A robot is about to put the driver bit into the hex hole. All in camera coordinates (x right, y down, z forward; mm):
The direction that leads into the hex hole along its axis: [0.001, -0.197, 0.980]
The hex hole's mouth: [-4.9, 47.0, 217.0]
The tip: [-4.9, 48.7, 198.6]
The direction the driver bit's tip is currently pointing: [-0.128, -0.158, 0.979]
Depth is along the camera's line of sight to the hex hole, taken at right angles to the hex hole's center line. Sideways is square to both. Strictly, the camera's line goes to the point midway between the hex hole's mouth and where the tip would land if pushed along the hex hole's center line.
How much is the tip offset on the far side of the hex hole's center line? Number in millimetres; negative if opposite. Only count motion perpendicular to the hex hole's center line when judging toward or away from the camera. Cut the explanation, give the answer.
-2.0
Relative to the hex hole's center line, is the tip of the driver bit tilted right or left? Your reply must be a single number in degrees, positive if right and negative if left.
-7
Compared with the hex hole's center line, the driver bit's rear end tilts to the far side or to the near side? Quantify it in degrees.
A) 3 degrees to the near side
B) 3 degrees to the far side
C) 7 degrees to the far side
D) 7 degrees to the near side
A
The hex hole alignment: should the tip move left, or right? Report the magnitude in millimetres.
0.1 mm right
